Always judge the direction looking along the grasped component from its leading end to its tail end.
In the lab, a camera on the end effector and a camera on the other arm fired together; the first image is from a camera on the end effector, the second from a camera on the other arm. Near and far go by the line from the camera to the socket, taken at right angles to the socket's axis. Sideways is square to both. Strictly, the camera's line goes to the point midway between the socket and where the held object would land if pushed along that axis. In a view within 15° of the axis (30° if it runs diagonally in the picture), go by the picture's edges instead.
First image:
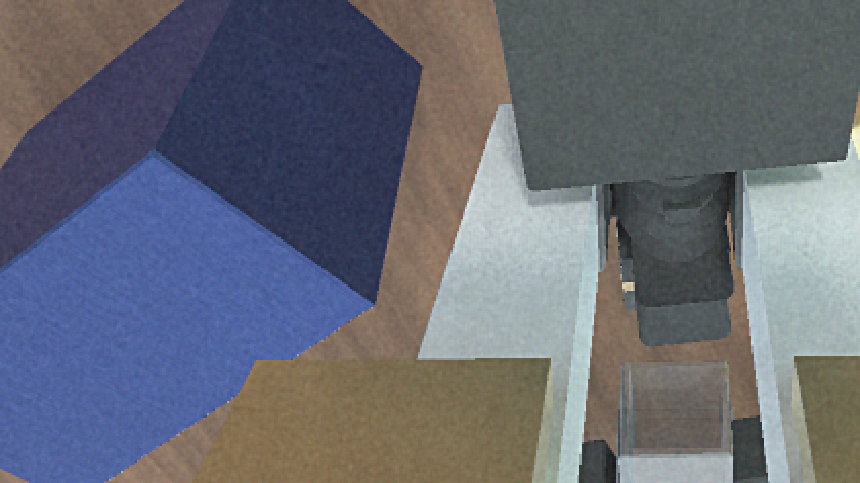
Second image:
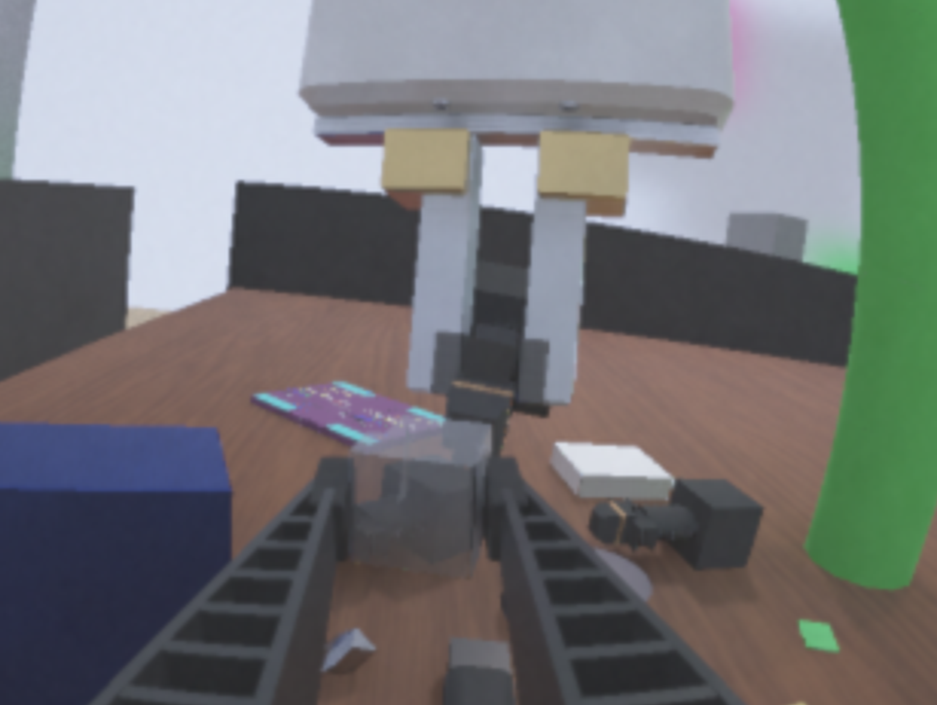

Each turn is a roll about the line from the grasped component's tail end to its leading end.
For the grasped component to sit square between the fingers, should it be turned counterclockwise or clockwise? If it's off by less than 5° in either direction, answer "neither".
Counterclockwise
